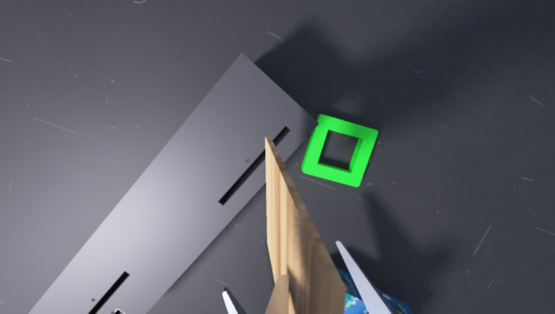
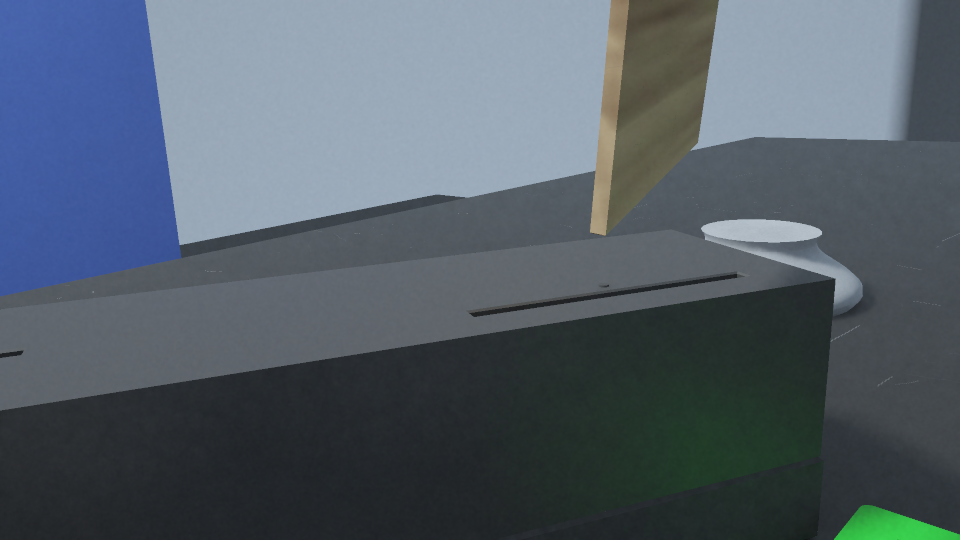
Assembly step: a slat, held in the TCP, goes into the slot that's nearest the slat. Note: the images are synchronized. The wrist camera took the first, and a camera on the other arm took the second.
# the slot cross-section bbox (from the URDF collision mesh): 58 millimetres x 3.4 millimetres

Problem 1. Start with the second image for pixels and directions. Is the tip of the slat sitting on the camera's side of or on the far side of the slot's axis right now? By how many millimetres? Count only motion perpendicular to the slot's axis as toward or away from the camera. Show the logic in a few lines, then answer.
The second image: tip at x=653, y=180, slot at x=616, y=292
The first image: tip at x=268, y=193, slot at x=253, y=166
Let g be the gap along the axis, d the offset away from the second image's camera, and s the offset to the right in the second image
s ≈ 6.2 mm
In the second image it looks 18.8 mm out along the axis: 0.96 g + 0.28 d - 0.01 s = 18.8
In the first image it looks 10.3 mm out along the axis: 0.25 g - 0.81 d - 0.53 s = 10.3
Solving: g = 22.5 mm, d = -9.8 mm
Final answer: 9.8 mm to the camera's side
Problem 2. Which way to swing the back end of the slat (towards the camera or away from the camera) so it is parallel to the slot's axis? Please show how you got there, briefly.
If it were straight, the slat would be seen about 82° from end-on
It's seen about 73° from end-on
Its back end leans 82 - 73 = 9° towards the camera, so its tip points away from the camera
Final answer: away
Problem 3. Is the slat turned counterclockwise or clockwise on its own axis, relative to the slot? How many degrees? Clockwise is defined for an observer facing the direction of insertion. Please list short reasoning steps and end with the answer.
Across its tip, its midline runs from x=647, y=179 to x=660, y=181
Matched to the slot, that would run from x=649, y=178 to x=657, y=182
So it's rolled about 42° counterclockwise
Final answer: 42° counterclockwise
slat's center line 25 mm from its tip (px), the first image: x=276, y=221
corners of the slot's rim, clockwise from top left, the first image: x=286, y=126, x=290, y=130, x=223, y=205, x=218, y=201
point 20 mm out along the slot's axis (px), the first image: x=250, y=176
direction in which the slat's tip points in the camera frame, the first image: [-0.15, -0.33, 0.93]
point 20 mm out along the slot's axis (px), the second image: x=617, y=187
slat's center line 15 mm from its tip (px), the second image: x=664, y=90
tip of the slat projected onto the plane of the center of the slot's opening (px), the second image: x=650, y=308
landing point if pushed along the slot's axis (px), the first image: x=269, y=179
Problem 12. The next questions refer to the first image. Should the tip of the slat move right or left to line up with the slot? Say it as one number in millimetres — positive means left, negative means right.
9.8
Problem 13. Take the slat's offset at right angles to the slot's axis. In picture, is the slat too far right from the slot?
Yes
